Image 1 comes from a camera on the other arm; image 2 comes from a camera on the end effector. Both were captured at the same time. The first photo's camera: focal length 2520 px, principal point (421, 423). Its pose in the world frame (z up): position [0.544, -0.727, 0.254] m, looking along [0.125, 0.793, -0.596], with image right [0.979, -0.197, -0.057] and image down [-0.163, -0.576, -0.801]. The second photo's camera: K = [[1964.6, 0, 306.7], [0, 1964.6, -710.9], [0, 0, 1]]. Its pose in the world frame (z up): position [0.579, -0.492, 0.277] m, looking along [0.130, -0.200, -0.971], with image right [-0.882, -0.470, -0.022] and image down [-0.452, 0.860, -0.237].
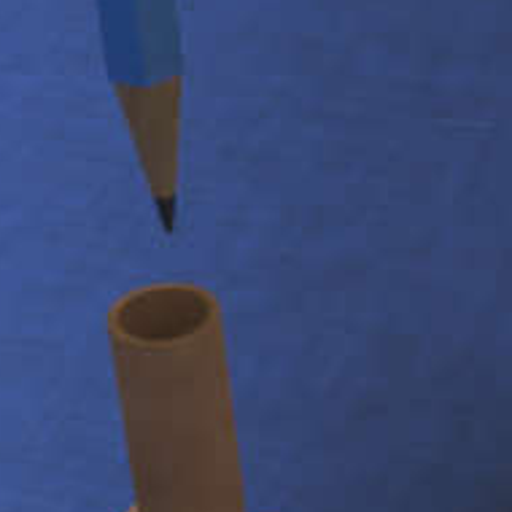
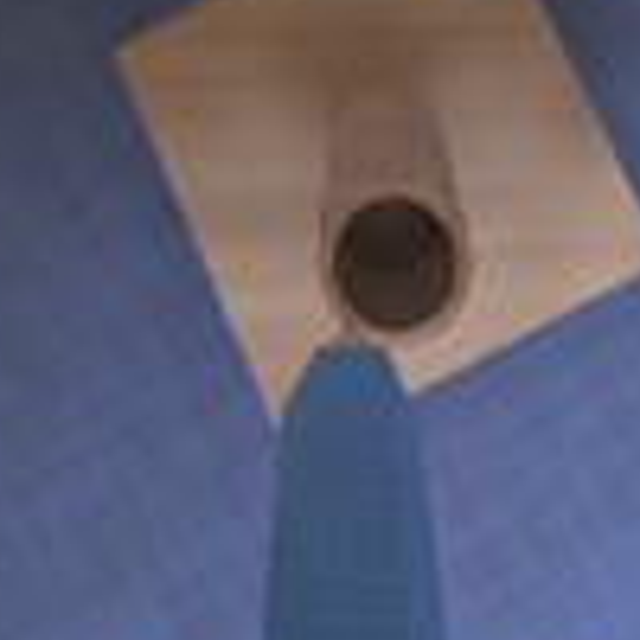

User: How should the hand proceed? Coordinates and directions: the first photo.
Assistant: Shift the gripped item 2.3 mm left and 5.1 mm towards the camera. Then guide it straight in.
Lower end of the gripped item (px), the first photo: (169, 231)
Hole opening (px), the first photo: (163, 314)
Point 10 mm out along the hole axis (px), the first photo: (154, 249)
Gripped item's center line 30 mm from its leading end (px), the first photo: (139, 24)
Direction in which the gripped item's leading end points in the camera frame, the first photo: [0.06, 0.80, 0.60]
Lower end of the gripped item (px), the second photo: (348, 327)
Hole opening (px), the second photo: (395, 263)
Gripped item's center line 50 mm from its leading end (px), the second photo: (352, 533)
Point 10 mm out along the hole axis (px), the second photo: (397, 290)
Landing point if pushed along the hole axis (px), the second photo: (348, 300)
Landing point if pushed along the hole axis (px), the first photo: (177, 290)
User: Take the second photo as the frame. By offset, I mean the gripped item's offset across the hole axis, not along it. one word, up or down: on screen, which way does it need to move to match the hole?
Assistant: up
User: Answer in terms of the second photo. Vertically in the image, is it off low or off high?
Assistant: Low
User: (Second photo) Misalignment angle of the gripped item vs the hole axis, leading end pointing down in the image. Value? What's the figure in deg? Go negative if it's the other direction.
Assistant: 0
